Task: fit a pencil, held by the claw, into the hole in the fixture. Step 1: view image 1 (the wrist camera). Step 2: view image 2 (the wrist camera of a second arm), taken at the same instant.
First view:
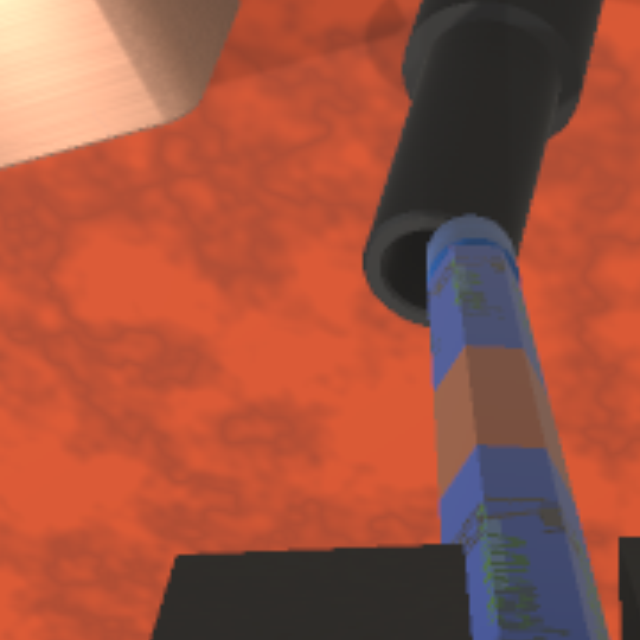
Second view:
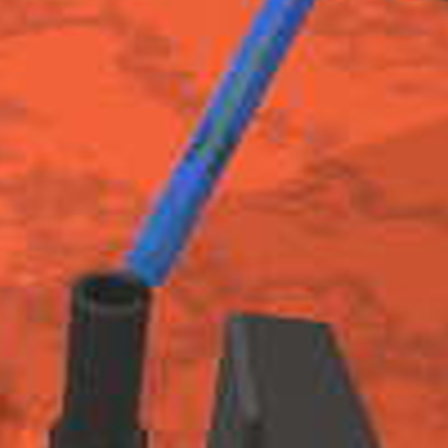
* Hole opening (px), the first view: (435, 274)
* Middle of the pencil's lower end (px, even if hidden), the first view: (469, 257)
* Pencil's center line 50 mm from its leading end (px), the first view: (487, 371)
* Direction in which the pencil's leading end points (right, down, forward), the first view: [0.00, -0.20, 0.98]
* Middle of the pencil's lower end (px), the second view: (140, 279)
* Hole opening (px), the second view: (111, 290)
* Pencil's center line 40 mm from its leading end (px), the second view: (261, 52)
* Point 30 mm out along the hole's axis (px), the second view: (126, 120)
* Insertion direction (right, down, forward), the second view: [-0.06, 0.82, 0.57]
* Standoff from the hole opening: 2 mm
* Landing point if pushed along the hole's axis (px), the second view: (140, 287)
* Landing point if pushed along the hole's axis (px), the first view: (473, 246)
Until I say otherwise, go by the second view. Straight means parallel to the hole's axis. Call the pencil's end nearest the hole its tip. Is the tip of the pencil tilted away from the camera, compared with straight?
No
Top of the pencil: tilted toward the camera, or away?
Away
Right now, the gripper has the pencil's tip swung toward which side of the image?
Left
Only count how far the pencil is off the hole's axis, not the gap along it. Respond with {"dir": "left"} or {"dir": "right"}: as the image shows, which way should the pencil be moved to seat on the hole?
{"dir": "left"}
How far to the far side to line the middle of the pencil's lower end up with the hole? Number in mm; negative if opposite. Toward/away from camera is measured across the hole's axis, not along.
-2
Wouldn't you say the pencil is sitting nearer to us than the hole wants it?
No
